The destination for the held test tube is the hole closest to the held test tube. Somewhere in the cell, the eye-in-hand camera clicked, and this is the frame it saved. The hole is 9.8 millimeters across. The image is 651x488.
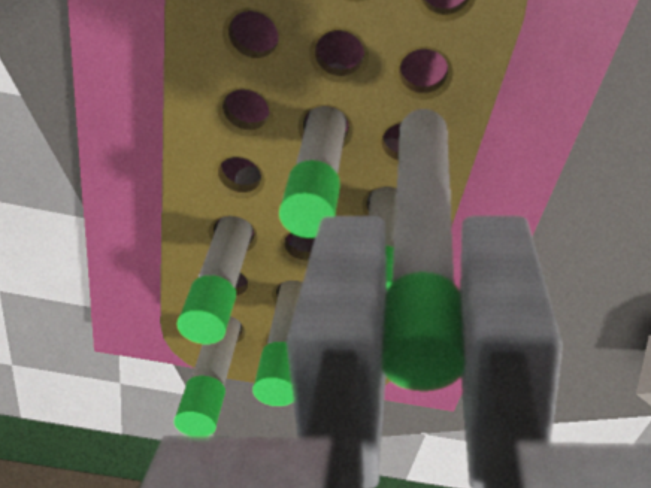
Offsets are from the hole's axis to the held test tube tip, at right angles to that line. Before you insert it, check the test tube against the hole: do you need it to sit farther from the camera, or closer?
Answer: Closer
